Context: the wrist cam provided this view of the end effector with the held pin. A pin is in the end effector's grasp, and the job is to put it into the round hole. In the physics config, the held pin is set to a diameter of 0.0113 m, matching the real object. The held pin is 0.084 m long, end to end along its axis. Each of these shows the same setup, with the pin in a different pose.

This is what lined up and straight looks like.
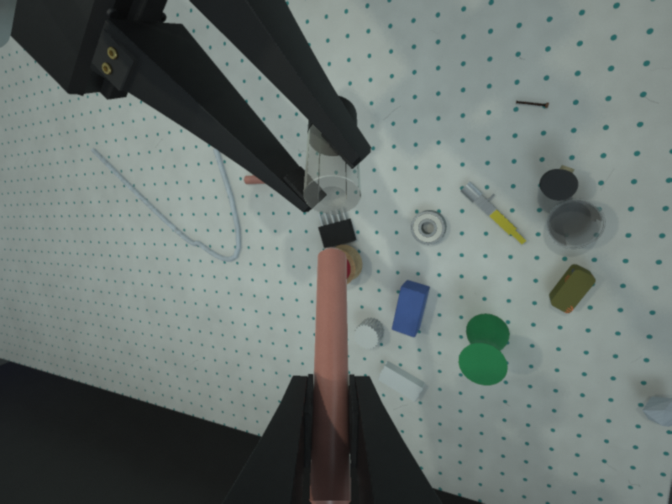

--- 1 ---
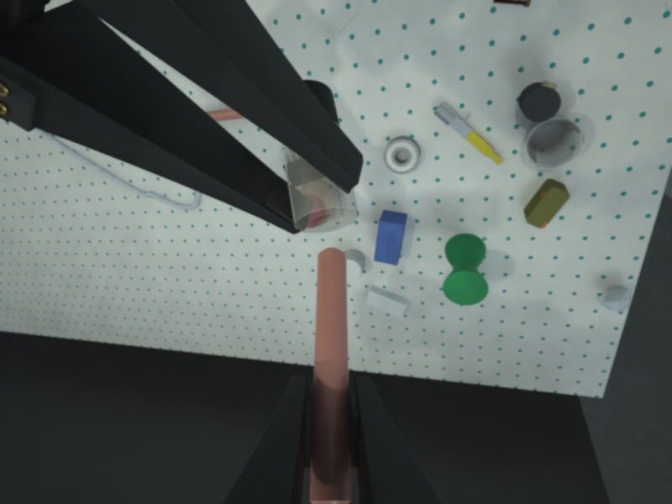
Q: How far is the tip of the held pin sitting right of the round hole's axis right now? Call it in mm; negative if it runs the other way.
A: -0.4
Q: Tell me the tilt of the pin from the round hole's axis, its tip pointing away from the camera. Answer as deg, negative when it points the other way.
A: 18.2
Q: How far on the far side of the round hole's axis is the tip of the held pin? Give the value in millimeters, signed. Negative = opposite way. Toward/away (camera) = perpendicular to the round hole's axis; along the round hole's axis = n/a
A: 6.2
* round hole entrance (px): (327, 221)

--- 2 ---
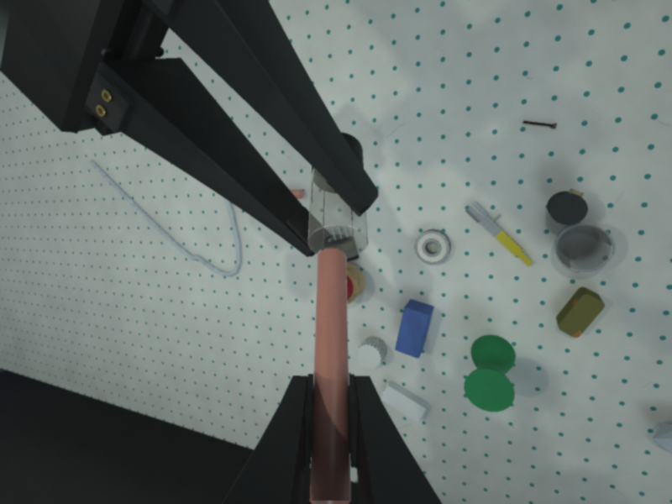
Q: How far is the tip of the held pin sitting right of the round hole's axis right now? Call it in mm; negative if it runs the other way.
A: -2.5
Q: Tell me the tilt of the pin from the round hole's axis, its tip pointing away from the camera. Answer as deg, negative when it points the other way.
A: 0.0
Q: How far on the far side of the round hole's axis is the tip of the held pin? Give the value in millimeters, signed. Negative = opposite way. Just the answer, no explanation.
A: -5.2
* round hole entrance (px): (337, 243)

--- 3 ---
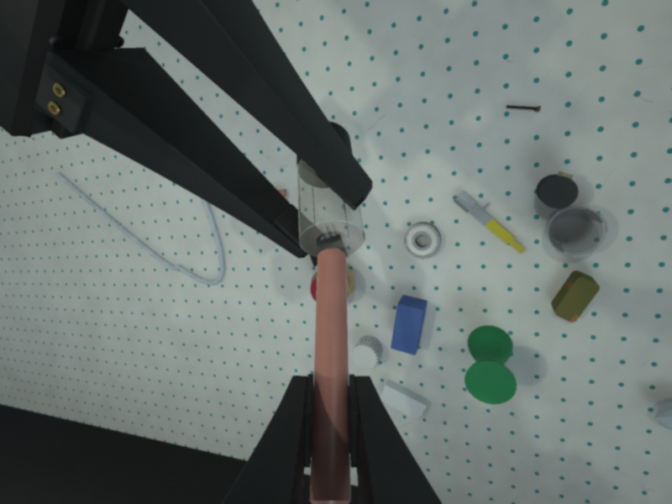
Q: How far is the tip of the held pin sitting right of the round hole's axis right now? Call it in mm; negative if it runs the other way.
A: -0.6
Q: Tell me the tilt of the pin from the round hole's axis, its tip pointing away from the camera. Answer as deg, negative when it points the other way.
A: 0.2
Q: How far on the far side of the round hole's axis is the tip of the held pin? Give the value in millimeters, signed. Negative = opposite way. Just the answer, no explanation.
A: 6.5
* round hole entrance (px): (332, 241)

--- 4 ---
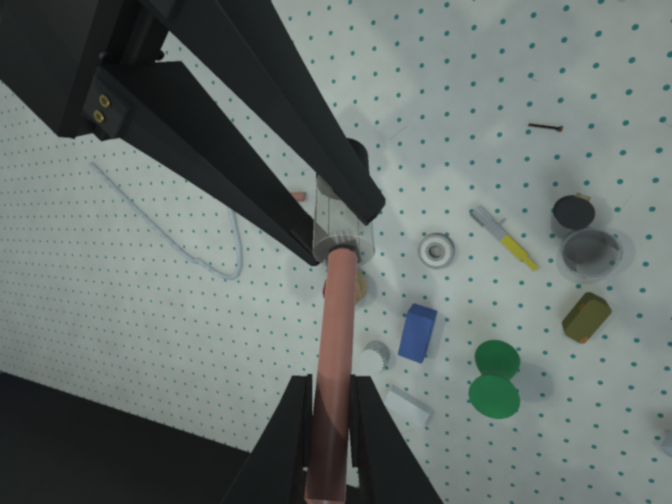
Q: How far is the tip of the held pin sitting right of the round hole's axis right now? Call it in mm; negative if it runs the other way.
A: -0.2
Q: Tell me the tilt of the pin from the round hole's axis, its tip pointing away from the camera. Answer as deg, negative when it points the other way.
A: 0.3
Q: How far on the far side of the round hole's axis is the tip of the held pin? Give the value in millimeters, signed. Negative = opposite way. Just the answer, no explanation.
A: -3.2
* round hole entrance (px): (343, 253)

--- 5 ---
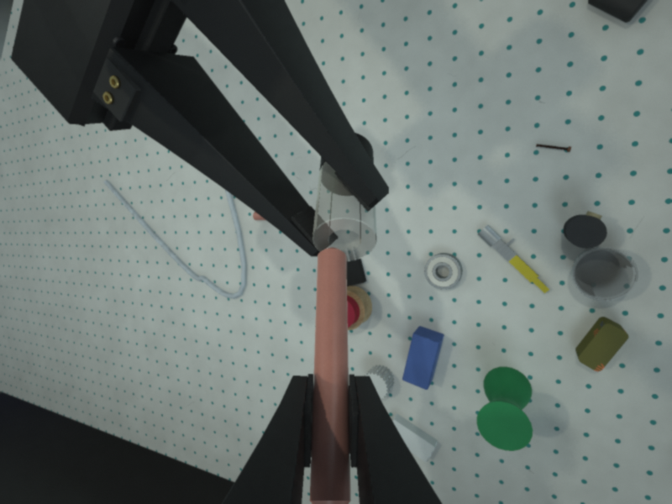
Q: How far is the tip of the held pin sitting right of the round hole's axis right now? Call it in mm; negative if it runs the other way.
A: -4.8
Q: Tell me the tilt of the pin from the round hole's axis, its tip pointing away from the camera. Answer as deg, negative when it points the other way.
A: -5.5
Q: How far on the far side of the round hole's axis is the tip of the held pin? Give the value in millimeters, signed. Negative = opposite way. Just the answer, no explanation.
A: 3.9
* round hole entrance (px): (344, 240)

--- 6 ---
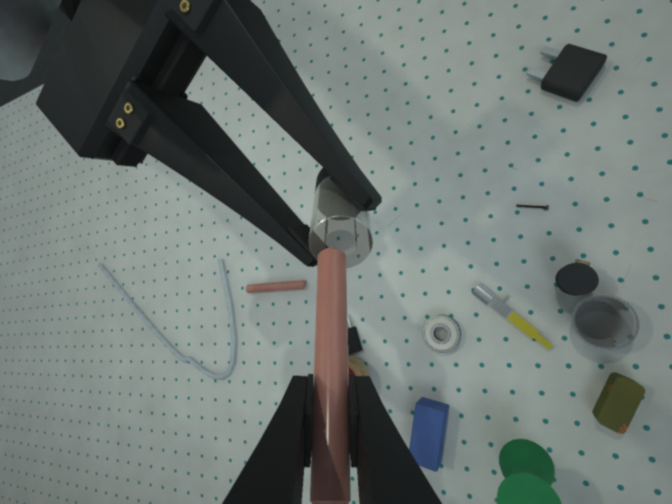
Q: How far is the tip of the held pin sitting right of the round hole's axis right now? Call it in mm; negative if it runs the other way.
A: -3.4
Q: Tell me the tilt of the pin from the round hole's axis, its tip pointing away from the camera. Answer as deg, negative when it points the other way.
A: -21.2
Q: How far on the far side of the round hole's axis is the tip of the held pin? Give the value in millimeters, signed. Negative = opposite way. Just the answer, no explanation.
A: 3.2
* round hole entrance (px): (340, 243)

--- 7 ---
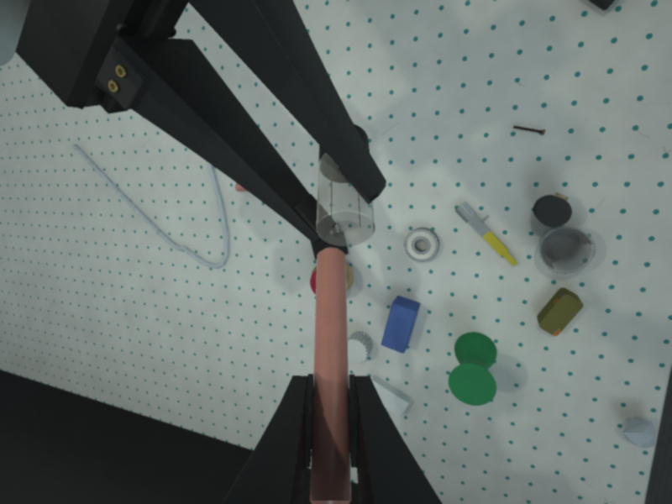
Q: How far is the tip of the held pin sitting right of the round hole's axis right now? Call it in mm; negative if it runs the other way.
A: -6.0
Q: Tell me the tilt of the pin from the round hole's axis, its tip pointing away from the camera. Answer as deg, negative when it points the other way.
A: 0.0
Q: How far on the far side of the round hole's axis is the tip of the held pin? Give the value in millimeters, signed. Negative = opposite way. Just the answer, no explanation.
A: -5.2
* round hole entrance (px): (345, 230)
